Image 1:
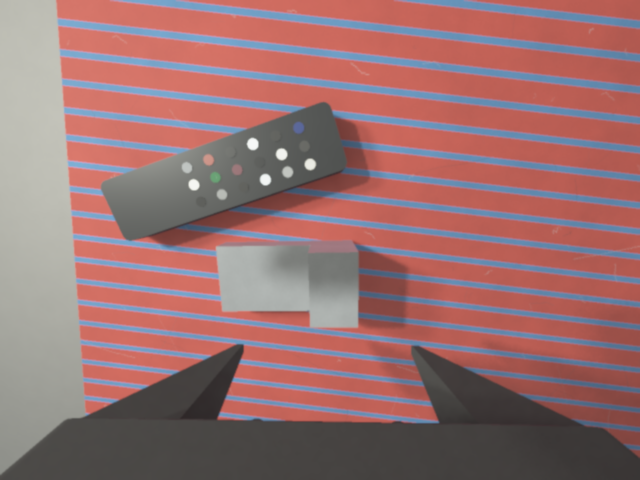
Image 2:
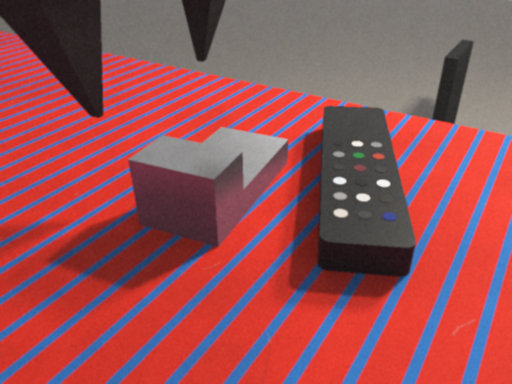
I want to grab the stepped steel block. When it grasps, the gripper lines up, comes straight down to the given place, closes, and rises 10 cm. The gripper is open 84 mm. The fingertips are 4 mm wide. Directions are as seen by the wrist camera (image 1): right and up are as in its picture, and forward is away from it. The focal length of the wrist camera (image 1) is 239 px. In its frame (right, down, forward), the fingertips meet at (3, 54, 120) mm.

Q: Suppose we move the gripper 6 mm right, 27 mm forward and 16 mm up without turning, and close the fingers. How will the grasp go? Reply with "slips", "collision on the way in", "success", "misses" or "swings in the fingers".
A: misses

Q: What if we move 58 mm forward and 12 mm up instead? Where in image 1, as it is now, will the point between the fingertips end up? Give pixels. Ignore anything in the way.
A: (324, 297)

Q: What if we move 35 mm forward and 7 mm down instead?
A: (325, 334)
